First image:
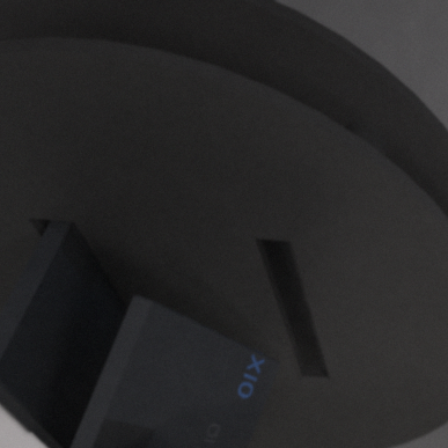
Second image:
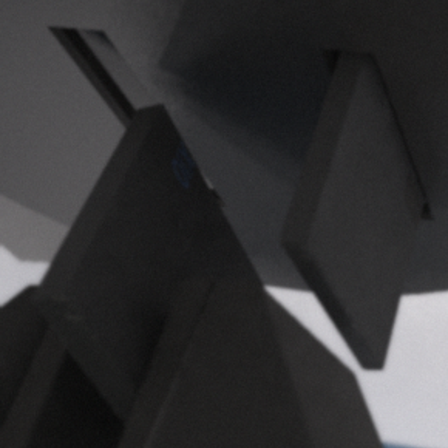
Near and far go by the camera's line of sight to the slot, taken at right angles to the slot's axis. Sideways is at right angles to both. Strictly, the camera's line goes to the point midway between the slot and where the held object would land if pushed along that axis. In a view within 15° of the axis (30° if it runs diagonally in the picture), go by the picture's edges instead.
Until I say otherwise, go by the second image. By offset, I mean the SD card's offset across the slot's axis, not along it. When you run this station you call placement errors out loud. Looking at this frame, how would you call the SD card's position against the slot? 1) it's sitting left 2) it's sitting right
2
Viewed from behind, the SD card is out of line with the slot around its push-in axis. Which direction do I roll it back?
Clockwise
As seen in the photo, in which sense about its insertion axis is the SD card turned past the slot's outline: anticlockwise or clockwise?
anticlockwise
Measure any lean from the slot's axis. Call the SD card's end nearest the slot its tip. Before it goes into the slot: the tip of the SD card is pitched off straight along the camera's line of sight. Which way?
Away from the lens
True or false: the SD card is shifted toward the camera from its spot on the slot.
False
